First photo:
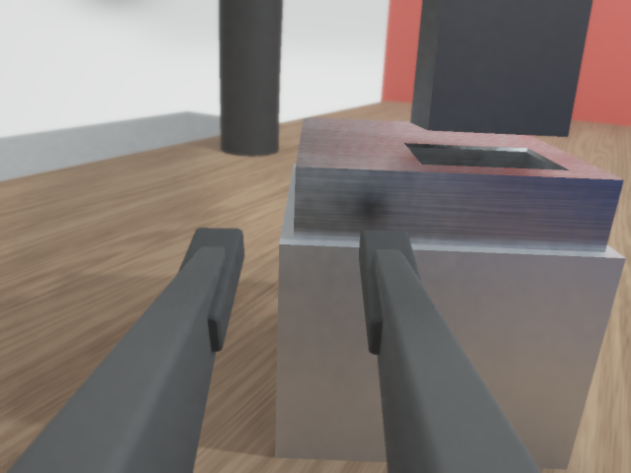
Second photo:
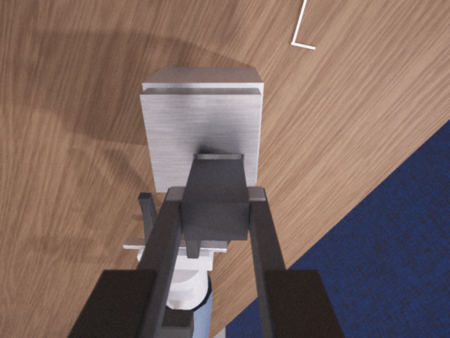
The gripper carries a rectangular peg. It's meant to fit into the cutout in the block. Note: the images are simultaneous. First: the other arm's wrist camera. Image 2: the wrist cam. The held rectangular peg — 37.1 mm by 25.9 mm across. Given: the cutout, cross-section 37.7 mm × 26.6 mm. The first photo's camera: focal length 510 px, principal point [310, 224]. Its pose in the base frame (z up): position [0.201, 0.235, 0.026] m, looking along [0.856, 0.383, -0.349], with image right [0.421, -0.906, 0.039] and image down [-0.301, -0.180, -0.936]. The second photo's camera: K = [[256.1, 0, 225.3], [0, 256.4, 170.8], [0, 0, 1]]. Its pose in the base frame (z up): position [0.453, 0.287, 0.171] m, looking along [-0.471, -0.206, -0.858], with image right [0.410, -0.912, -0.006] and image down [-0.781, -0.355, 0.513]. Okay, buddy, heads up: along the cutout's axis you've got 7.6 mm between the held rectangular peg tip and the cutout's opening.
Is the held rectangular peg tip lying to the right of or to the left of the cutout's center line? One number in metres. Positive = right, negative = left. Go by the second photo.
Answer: -0.0003
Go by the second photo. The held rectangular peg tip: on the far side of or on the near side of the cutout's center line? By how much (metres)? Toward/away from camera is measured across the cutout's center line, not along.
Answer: Near side, 0.0001 m
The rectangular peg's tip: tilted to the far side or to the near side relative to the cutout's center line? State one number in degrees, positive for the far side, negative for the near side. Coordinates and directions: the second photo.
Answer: 5
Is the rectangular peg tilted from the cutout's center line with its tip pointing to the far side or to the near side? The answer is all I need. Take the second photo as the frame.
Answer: Far side
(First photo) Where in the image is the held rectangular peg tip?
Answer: [482, 129]
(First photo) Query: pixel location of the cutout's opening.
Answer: [479, 155]
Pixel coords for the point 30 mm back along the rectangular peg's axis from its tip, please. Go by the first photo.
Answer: [497, 17]
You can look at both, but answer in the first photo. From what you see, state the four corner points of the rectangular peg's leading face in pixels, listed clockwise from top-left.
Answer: [410, 122], [528, 128], [568, 137], [427, 130]
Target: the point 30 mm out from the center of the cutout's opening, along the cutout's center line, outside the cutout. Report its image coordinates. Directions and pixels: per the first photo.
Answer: [496, 47]
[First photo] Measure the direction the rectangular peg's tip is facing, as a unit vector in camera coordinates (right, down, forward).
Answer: [-0.05, 0.96, 0.27]
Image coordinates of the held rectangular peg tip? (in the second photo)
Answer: [218, 174]
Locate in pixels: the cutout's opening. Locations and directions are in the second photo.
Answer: [218, 169]
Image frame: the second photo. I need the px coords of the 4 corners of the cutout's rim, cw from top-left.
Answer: [194, 154], [243, 154], [242, 183], [196, 183]
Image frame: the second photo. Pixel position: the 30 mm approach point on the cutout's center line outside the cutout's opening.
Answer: [217, 191]
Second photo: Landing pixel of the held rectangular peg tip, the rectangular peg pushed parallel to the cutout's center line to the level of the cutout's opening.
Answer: [218, 169]
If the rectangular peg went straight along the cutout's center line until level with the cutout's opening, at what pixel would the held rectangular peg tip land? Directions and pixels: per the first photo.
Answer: [478, 155]
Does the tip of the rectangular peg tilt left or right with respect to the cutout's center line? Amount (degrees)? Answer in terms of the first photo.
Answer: Right, 1°
